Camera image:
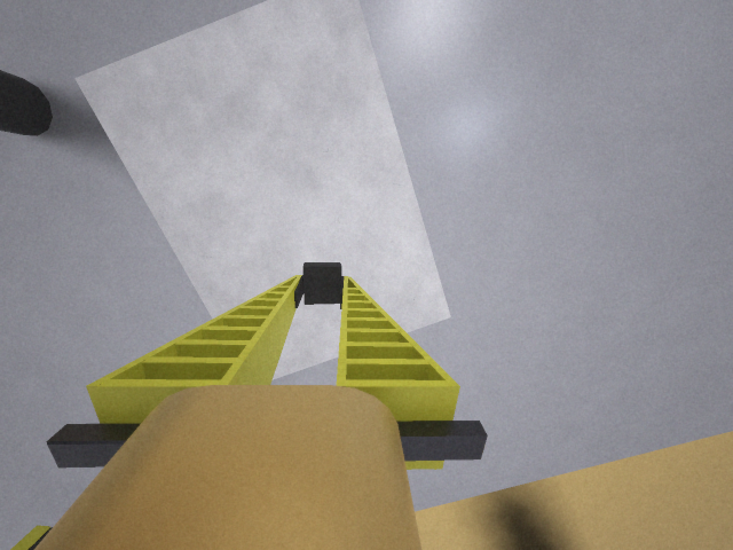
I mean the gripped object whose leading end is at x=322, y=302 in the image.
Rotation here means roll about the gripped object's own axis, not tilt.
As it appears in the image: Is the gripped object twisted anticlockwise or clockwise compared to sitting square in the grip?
Anticlockwise
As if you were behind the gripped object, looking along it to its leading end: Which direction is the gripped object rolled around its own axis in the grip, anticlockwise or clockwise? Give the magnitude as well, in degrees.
6° anticlockwise
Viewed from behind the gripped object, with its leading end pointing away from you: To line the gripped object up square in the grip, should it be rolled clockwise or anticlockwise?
Clockwise
